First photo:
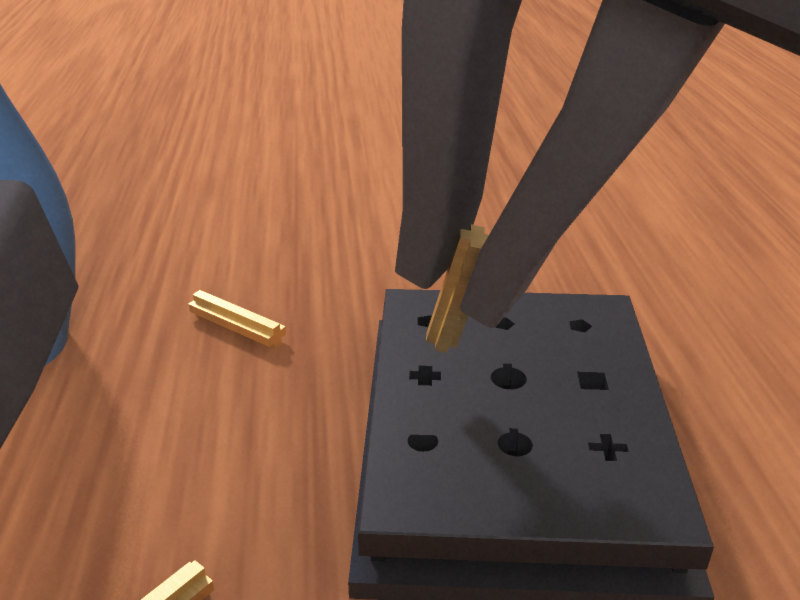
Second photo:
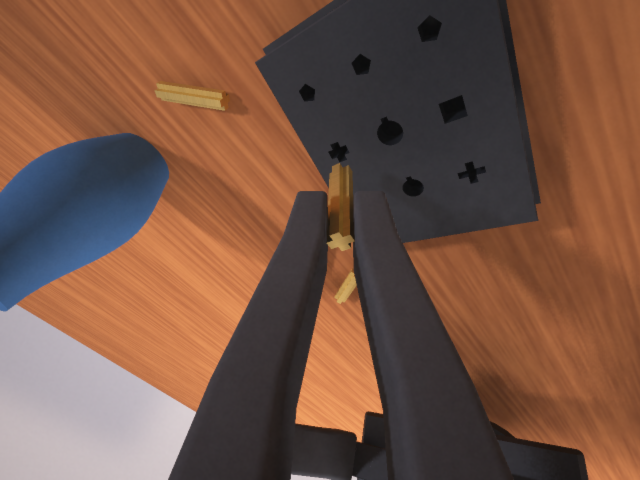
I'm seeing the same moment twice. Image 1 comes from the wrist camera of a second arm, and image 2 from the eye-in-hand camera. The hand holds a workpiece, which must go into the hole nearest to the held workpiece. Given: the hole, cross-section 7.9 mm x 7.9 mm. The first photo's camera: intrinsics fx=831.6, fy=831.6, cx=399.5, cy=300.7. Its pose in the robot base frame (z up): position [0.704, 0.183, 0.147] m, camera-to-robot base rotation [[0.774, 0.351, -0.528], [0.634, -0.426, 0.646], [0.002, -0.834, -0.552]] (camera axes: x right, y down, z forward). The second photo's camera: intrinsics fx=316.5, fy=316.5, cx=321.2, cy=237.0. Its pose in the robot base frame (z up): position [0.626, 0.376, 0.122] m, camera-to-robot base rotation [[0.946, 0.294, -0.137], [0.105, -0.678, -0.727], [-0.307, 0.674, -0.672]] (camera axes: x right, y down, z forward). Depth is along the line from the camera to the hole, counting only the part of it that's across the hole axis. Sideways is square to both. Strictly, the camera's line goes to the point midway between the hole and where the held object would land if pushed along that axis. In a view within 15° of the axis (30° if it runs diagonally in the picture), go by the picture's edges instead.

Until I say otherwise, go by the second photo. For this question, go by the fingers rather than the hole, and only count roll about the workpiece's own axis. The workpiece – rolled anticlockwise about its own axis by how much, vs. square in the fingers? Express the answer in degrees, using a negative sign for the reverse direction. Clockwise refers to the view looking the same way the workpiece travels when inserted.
28

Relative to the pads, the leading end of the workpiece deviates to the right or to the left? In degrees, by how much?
0 degrees

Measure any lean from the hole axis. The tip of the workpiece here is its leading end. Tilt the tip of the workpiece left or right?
Right

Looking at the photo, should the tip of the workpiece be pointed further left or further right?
It should be pointed further right.
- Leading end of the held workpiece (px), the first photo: (441, 340)
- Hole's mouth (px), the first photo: (425, 375)
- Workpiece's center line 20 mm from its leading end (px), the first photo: (462, 279)
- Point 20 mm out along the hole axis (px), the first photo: (426, 308)
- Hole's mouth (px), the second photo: (338, 152)
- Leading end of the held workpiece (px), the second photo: (340, 172)
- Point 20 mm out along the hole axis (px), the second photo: (322, 181)
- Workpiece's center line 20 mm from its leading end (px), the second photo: (340, 211)
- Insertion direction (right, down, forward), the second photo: [0.31, -0.67, 0.67]
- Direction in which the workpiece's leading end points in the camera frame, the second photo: [0.04, -0.74, 0.68]
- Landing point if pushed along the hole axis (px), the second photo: (349, 154)
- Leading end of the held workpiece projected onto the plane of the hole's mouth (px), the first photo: (439, 381)
